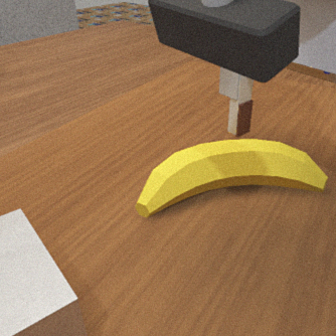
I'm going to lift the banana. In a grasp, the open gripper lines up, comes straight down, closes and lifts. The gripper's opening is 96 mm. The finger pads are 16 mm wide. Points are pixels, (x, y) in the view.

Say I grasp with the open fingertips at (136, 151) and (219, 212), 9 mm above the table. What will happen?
It's held firmly, and lifts cleanly.
